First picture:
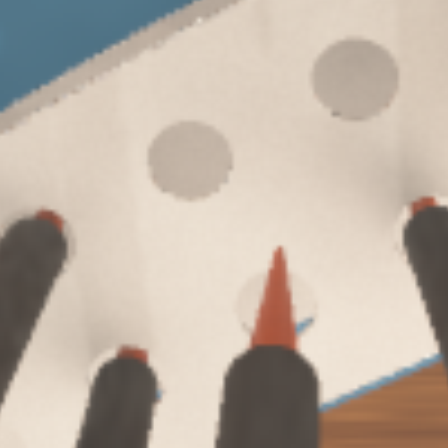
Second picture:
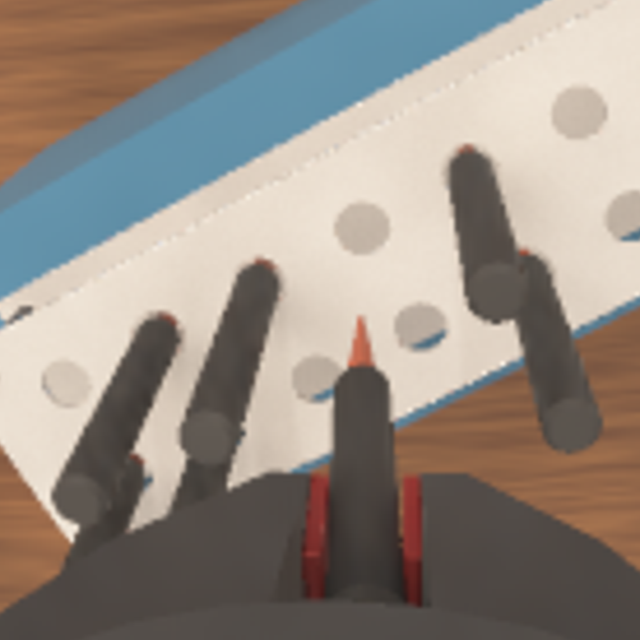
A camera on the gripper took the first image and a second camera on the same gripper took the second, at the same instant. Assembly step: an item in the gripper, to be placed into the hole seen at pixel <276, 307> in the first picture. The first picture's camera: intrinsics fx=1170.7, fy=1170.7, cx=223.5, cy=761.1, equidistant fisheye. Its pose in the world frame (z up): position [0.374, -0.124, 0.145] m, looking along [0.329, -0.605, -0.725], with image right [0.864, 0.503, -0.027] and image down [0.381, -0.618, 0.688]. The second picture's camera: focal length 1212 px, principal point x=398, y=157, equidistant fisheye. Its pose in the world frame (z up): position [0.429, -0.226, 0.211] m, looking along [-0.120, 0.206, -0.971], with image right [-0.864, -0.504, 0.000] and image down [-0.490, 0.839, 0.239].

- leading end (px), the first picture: x=279, y=251
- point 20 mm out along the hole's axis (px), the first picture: x=278, y=373
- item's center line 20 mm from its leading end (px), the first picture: x=275, y=326
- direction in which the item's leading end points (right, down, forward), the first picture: [0.06, -0.72, 0.69]
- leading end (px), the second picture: x=361, y=318
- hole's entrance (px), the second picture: x=362, y=229
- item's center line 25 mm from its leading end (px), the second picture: x=361, y=371
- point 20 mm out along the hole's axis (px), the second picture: x=358, y=266
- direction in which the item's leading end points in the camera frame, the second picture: [-0.03, -0.19, 0.98]
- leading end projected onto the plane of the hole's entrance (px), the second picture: x=363, y=291
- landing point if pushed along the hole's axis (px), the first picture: x=278, y=217
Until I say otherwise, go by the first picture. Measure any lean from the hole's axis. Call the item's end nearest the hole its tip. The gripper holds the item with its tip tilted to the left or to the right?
The tip is tilted to the right.
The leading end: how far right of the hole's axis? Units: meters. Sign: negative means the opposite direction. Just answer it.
+0.0006
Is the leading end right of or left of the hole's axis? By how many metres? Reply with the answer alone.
right, 0.0006 m
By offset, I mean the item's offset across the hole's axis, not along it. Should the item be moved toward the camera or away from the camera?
away from the camera
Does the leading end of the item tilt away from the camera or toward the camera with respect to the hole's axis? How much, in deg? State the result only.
toward, 2°
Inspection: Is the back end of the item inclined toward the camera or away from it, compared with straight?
The back end is inclined 2° away from the camera.
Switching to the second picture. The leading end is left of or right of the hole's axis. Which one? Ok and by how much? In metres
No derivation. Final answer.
right, 0.0011 m
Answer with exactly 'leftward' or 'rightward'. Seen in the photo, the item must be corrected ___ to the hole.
leftward
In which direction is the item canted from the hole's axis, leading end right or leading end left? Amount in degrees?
left, 2°
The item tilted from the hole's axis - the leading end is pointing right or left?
left
